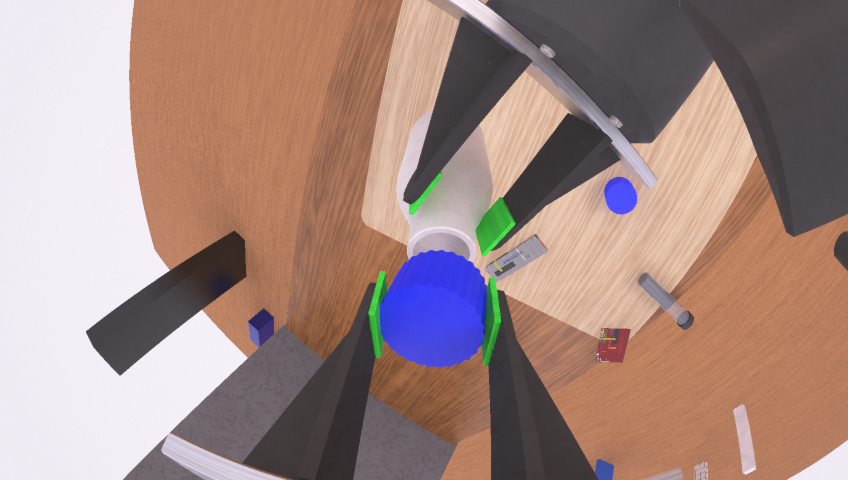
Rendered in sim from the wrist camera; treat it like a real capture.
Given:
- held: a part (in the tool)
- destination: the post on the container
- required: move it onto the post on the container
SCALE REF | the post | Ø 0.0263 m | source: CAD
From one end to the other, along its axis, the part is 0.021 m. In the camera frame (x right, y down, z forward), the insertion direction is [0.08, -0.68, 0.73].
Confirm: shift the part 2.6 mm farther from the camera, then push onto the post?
No. That move goes the wrong way. Tilt the part's rear end 8° right and 17° farther from the camera, pivoting on its leading end. Shift the part 2.6 mm closer to the camera. Then slide it straight on.

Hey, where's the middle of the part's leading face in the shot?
(440, 291)

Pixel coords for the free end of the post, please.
(441, 254)

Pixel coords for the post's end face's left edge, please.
(408, 252)

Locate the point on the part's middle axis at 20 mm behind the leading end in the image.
(429, 328)

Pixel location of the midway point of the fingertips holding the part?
(436, 298)

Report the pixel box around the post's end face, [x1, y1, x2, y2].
[408, 228, 474, 275]

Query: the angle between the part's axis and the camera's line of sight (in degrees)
35°

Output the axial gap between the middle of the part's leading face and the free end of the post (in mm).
15.7 mm

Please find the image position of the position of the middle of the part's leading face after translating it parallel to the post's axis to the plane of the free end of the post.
(442, 259)

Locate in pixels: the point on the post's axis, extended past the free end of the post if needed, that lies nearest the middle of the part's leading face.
(439, 286)

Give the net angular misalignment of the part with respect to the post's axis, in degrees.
19°
